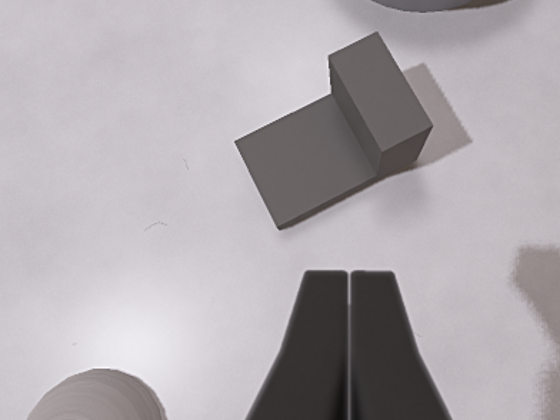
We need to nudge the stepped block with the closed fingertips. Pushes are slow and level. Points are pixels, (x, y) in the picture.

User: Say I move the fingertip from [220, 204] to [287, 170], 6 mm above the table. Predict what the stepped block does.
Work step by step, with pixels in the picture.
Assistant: In the picture, it goes mostly right.
The center of mass is at [350, 130]. Projected to the push's height, it's at [350, 139].
The push's line passes through the center of mass.
Pushing right, through the center of mass, slides it with almost no turn.
Answer: It slides along with almost no turn.
